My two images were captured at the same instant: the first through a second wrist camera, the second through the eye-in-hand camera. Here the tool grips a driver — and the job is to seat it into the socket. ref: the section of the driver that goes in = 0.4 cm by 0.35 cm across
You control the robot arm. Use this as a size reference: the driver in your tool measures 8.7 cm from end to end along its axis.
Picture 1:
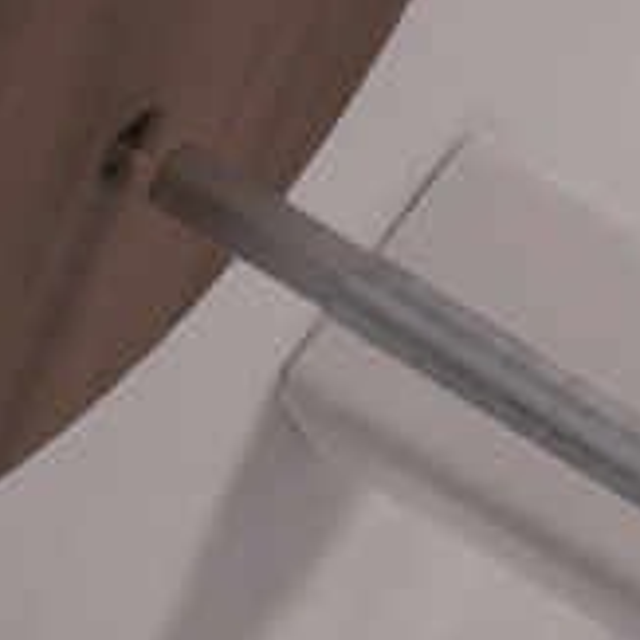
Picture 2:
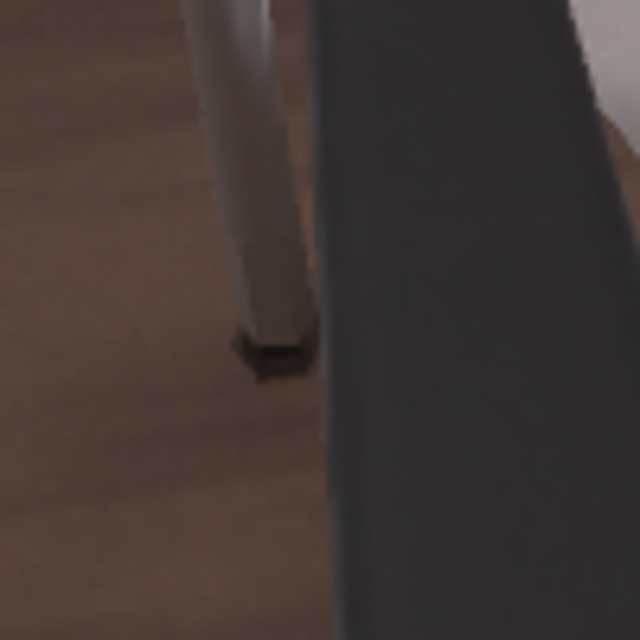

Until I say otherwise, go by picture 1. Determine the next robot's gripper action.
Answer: Roll the driver 6° anticlockwise, as seen from its tail end. Then push it straight in.
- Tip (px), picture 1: (171, 173)
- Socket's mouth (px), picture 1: (132, 148)
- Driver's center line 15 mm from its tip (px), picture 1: (446, 342)
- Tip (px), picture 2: (277, 318)
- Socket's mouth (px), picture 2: (280, 339)
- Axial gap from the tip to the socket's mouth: 2.1 mm
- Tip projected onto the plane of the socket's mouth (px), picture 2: (281, 340)
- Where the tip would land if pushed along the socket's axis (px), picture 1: (131, 149)

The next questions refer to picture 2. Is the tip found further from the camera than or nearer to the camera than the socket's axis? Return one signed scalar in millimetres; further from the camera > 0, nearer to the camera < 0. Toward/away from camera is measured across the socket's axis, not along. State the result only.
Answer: -0.1

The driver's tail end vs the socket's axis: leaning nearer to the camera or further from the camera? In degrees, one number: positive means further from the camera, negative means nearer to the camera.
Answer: 0
